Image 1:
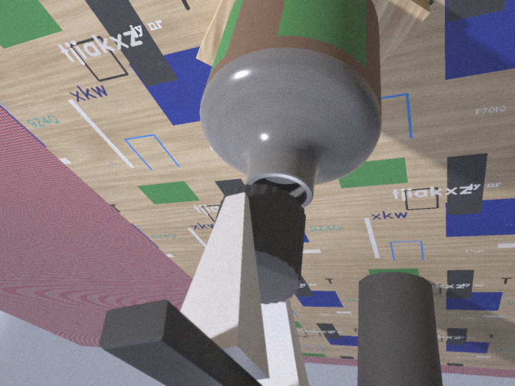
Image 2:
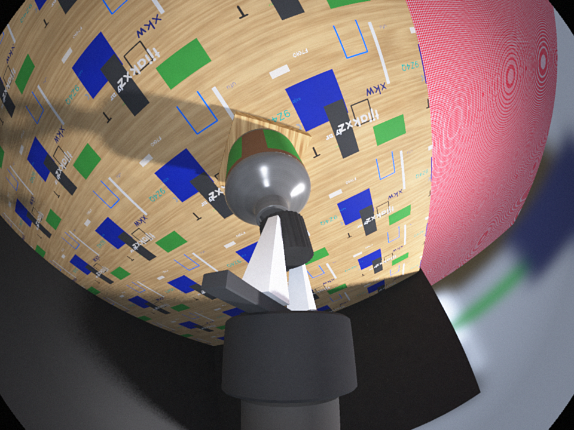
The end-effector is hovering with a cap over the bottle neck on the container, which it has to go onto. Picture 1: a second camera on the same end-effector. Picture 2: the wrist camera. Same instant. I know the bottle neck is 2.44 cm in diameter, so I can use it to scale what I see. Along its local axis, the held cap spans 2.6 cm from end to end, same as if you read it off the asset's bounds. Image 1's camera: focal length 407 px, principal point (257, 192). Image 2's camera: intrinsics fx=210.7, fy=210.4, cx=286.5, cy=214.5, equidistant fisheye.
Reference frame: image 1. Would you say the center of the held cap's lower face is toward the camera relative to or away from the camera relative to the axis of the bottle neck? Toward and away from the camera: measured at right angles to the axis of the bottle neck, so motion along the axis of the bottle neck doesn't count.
Away
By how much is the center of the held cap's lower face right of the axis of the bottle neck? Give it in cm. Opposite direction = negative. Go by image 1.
-0.44
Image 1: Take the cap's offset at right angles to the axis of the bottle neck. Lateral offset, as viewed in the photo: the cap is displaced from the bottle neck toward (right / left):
Left
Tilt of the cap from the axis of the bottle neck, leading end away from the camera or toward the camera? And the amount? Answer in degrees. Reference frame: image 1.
Away, 9°
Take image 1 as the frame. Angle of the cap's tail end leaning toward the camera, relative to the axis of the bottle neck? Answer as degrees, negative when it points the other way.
+9
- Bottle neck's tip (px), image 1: (278, 194)
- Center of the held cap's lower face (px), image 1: (262, 214)
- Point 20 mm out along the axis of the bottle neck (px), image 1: (270, 244)
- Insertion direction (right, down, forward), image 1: [0.15, -0.82, 0.56]
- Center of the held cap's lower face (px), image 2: (281, 225)
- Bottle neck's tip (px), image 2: (273, 219)
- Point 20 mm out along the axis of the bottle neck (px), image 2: (278, 240)
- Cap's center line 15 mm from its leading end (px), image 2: (286, 244)
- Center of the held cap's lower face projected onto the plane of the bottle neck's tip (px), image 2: (279, 216)
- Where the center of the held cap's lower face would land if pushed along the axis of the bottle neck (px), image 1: (265, 194)
